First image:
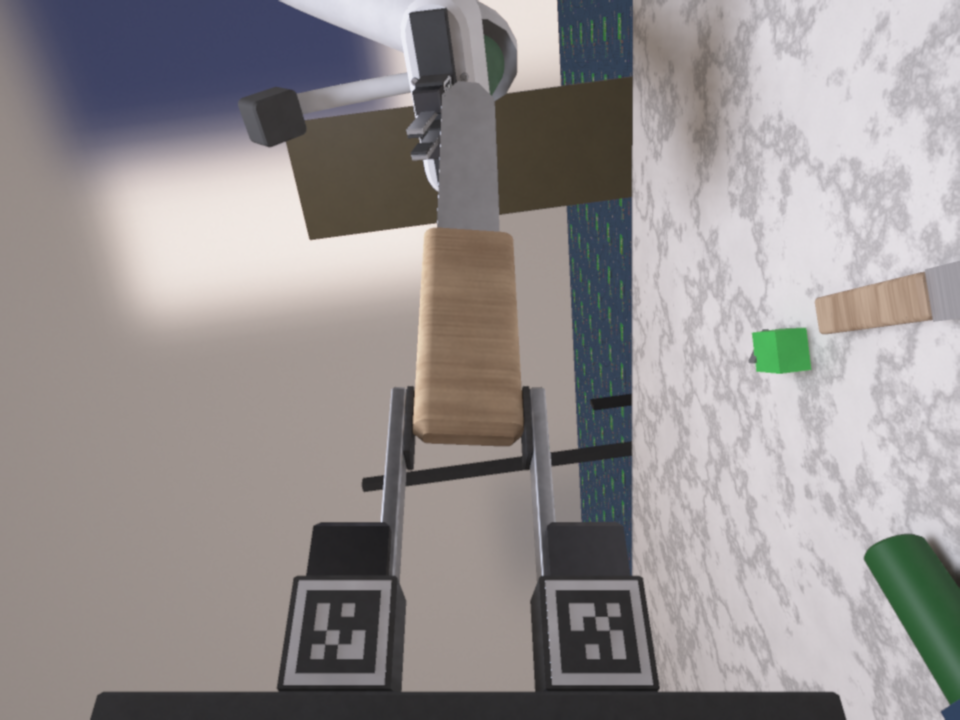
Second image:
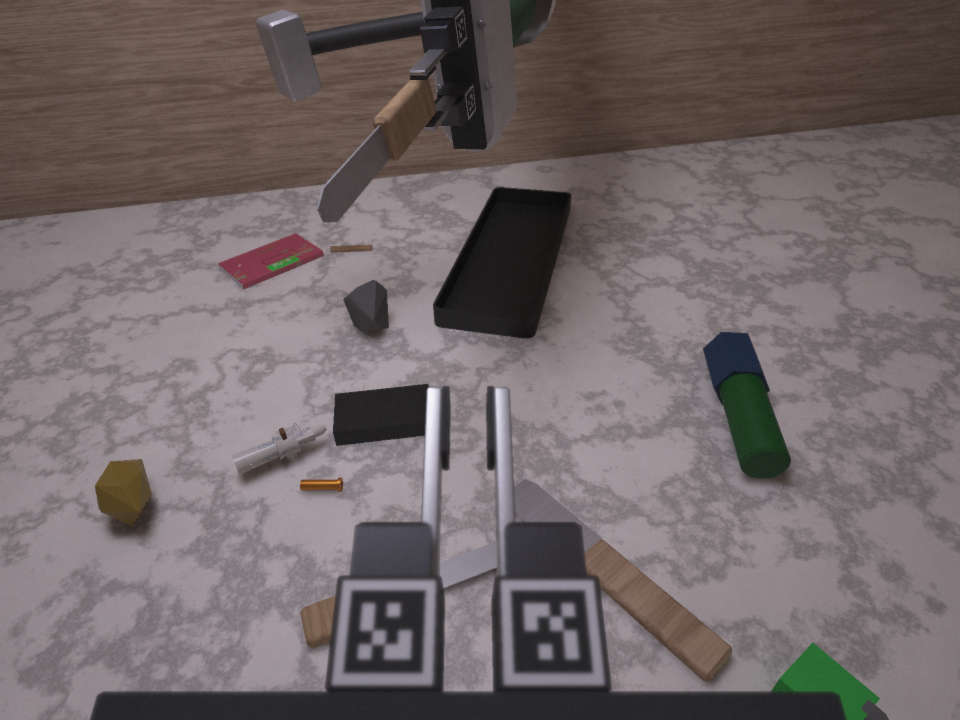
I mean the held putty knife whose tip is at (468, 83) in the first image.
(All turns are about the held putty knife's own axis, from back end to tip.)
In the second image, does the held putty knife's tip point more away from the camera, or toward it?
toward
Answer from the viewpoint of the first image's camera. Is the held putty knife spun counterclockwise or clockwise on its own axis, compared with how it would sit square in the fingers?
clockwise
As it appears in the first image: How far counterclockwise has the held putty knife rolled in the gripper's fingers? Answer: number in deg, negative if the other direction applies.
-5
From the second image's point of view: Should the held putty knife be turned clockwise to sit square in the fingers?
yes
